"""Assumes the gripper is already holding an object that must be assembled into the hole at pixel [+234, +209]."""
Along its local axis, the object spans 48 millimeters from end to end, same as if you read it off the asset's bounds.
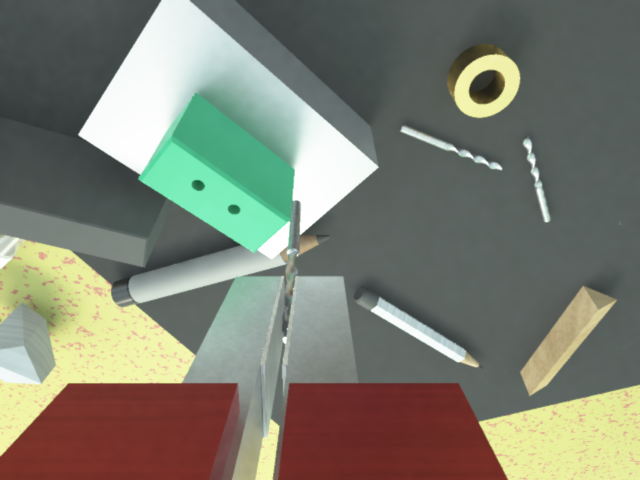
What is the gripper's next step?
Move the object 17.1 mm left and 6.8 mm away from the camera. Then slide it straight in.

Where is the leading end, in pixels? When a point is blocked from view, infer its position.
x=296, y=203

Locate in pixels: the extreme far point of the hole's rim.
x=233, y=214

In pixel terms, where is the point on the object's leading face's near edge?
x=297, y=199

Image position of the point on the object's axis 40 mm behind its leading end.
x=289, y=311

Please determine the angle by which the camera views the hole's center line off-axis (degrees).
38 deg

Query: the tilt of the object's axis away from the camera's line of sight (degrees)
35 deg

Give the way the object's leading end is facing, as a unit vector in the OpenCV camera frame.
[-0.01, -0.64, 0.77]

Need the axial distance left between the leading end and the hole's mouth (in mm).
1.4 mm

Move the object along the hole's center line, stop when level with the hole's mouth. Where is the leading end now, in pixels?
x=296, y=200

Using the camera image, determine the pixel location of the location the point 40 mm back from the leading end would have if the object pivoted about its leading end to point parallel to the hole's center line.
x=288, y=313
